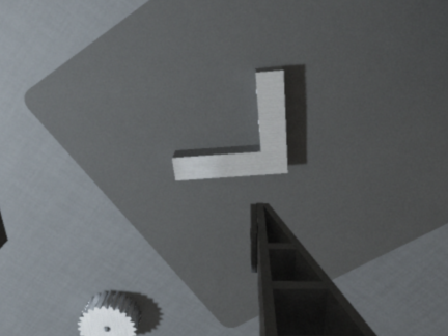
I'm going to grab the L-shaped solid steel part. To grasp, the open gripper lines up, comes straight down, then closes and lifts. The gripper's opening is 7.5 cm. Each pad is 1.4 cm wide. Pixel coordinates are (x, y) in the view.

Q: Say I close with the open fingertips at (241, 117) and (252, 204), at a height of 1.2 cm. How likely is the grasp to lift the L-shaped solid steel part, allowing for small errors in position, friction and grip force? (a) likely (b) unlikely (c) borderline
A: c
